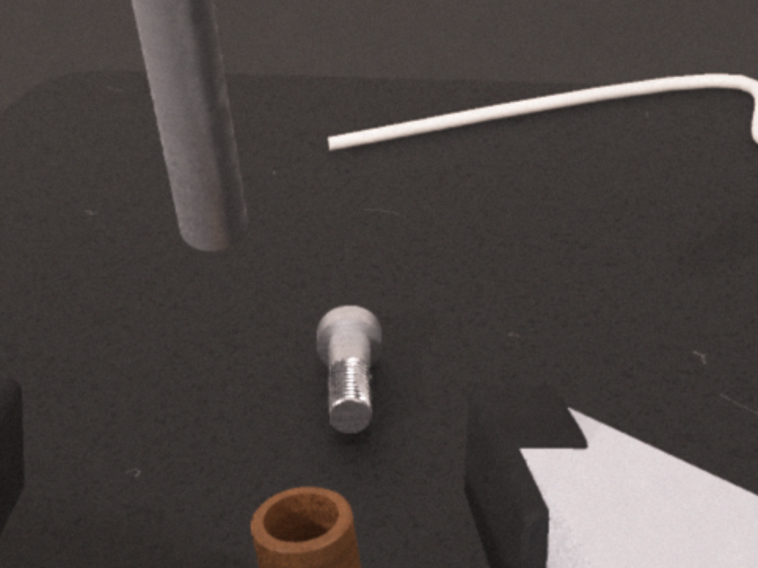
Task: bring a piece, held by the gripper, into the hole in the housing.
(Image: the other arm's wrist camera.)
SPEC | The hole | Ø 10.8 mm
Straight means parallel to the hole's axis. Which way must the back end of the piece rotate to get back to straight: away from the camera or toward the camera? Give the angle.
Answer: Away from the camera, 19°
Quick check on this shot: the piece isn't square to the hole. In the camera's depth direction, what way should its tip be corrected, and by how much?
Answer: Toward the camera, 19°
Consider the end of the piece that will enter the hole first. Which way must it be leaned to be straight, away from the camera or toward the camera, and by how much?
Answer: Toward the camera, 19°
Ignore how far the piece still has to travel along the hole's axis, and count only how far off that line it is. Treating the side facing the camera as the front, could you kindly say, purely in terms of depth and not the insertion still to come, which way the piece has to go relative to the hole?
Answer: Toward the front
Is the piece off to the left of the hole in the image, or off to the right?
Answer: It's off to the left.
